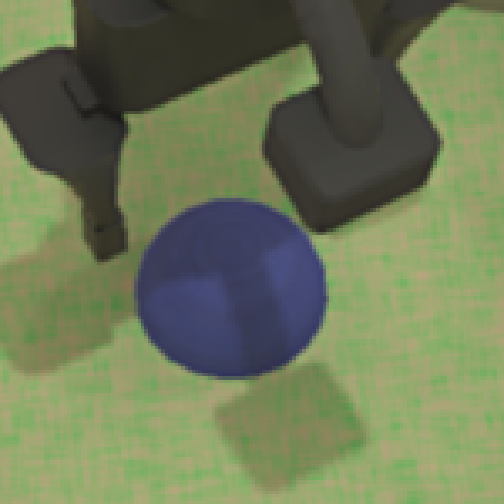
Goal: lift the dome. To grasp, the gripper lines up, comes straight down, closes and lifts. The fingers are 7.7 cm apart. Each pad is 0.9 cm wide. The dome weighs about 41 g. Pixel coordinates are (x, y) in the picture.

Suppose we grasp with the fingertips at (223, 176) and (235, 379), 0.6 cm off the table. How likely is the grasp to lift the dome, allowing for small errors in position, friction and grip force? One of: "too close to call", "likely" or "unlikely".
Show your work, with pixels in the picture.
Way in: clear.
The fingers overlap it by 2.6 cm from their tips.
Width at the pads: 6.1 cm
Once gripped, the pads press on it about 15° from head-on.
Weight: about 41 g
Center of mass: (231, 276), 0.1 cm horizontally from the middle of where it's gripped
The pads can hold that.
Answer: likely
